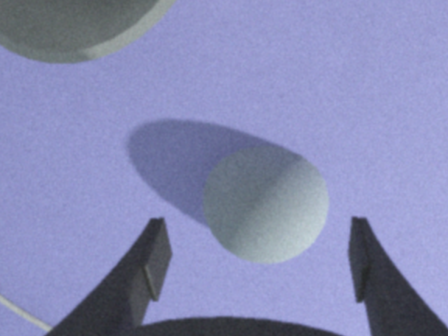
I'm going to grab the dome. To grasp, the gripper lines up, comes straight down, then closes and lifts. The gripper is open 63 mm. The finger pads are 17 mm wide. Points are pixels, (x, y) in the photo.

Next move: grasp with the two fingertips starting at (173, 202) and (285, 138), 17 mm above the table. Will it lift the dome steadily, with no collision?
No.
